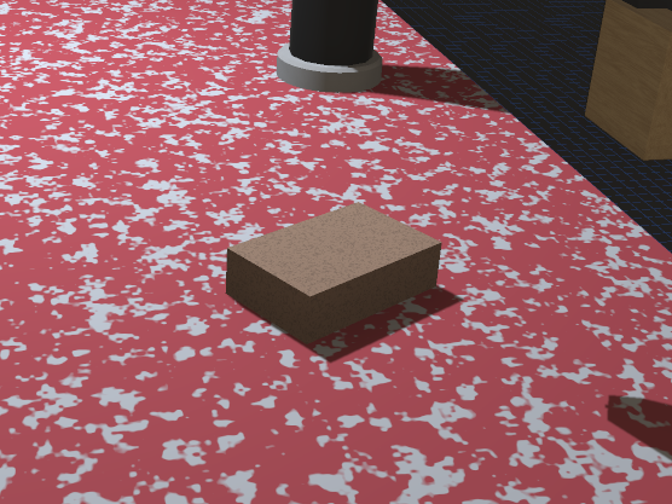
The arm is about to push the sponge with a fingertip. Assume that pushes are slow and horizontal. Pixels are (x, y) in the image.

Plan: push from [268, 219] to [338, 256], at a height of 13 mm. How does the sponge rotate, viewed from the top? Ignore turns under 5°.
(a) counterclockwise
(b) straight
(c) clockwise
c

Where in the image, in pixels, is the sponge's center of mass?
[334, 267]

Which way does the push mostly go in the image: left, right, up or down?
right
